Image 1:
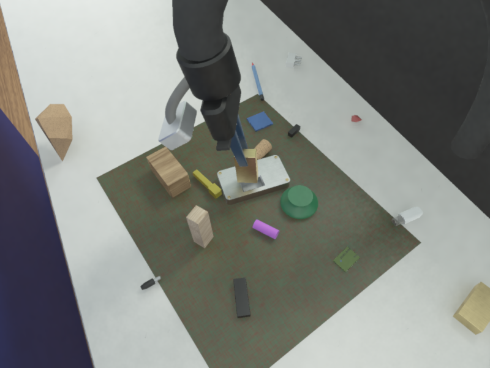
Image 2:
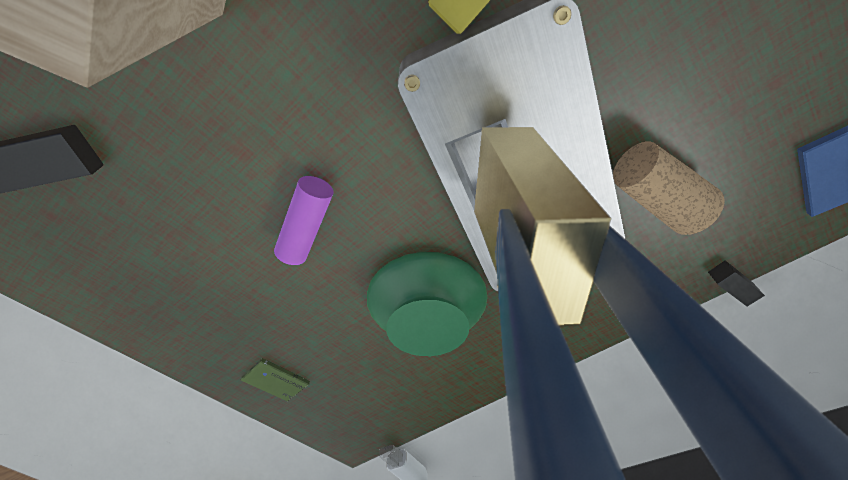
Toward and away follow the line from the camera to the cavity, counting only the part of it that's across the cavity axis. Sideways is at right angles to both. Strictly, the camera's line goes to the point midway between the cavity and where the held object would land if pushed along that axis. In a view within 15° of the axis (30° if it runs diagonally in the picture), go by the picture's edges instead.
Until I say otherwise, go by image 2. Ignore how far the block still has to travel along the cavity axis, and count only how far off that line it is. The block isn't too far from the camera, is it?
No, it isn't.
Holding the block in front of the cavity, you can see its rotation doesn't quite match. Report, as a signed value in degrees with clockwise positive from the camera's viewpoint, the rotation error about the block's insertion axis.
+25 degrees
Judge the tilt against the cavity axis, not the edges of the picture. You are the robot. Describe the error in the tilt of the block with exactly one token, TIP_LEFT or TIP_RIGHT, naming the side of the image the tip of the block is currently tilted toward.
TIP_LEFT
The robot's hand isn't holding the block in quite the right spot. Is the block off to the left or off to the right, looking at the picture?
It's off to the right.
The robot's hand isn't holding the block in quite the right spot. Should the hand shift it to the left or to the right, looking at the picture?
It should shift it to the left.
